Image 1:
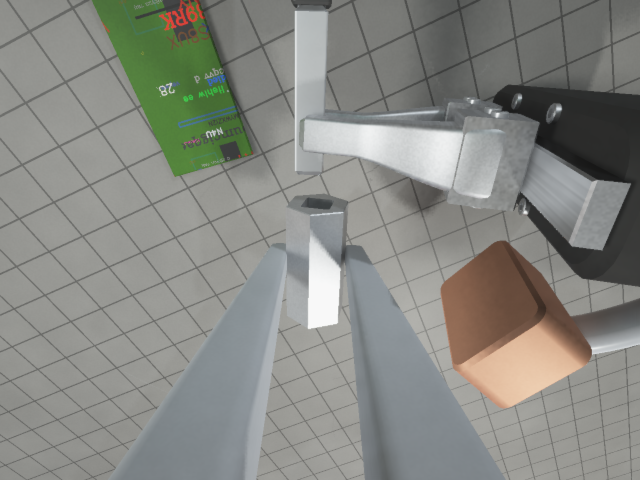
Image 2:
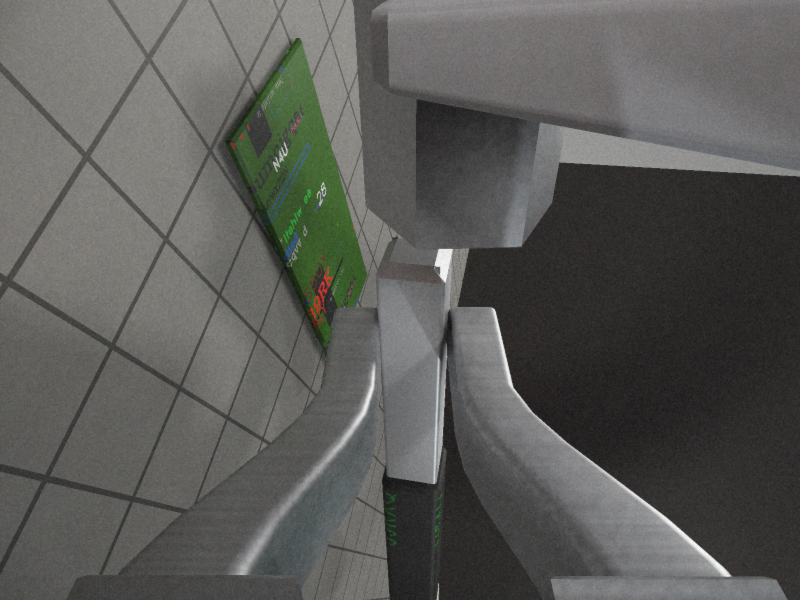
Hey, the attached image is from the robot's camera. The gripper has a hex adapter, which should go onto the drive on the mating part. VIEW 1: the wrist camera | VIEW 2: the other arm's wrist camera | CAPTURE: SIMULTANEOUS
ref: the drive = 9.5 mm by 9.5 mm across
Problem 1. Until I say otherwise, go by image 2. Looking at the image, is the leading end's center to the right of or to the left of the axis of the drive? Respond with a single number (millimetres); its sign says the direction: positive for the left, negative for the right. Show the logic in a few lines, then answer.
Leading end at (458, 206), drive at (415, 251)
Gap along the axis ≈ 9.1 mm
Pushed straight on, it lands at (455, 268)
Its miss has a component of 40.3 px to the right
Scale that way ≈ 7.43 px/mm
Offset = 40.3 / 7.43 = 5.4 mm
Answer: -5.4
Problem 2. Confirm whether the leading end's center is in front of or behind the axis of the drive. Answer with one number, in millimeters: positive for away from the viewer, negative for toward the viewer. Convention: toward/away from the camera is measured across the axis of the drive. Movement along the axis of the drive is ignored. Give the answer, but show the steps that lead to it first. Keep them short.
Image 2: leading end at (458, 206), drive at (415, 251)
Image 1: leading end at (317, 203), drive at (309, 172)
Let g be the gap along the axis, d the offset away from image 2's camera, and s the offset to the right in image 2
s ≈ 5.4 mm
In image 2 it looks 5.4 mm out along the axis: 0.84 g + 0.54 d - 0.02 s = 5.4
In image 1 it looks 3.1 mm across the axis (right is positive): -0.99 d - 0.15 s = 3.1
Solving: g = 9.1 mm, d = -3.9 mm
Answer: -3.9
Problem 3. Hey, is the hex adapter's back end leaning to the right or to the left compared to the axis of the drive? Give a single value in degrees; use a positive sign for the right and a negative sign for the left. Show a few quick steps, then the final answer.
Leading end at (458, 206)
10 mm back along its center line: (463, 124)
If it were straight, that would be at (463, 124)
The difference has a component of 0.3 px to the right
At about 9.19 px/mm, that's 0.3 / 9.19 = 0.0 mm
Its back end leans asin(0.0 / 10) = 0° that way
Answer: 0
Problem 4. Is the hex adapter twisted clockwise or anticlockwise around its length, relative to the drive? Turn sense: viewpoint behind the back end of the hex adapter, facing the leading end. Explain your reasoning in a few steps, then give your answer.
Across its leading end, its midline runs from (371, 208) to (545, 205)
Matched to the drive, that would run from (373, 200) to (548, 213)
So it's rolled about 12° anticlockwise
Answer: anticlockwise
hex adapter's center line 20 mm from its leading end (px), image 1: (316, 255)
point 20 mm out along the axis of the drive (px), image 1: (308, 225)
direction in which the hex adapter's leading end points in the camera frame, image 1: [0.03, -0.90, -0.43]
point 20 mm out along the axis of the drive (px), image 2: (415, 104)
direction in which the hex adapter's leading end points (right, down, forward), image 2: [0.01, 0.79, 0.61]
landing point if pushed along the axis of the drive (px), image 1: (318, 177)
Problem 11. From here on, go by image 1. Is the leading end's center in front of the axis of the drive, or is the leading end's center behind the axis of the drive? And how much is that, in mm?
5.9 mm in front
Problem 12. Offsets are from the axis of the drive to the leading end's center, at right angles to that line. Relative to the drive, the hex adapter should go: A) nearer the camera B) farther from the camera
B
